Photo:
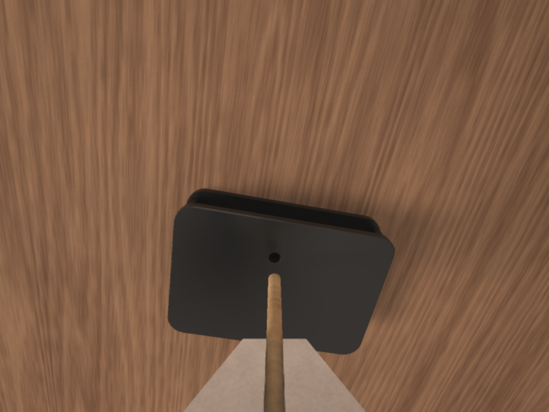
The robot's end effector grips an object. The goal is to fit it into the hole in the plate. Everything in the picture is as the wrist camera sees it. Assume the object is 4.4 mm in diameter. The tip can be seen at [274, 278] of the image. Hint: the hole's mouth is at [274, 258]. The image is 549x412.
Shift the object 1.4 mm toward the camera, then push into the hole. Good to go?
Yes. It's already straight, so go ahead.
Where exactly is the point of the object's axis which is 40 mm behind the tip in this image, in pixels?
[274, 377]
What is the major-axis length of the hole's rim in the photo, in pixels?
12 px
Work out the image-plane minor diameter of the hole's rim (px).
10 px
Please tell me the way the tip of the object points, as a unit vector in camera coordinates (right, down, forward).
[0.00, -0.37, 0.93]
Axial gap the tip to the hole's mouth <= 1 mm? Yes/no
no
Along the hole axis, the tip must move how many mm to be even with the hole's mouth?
11.5 mm
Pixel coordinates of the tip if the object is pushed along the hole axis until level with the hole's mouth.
[274, 260]
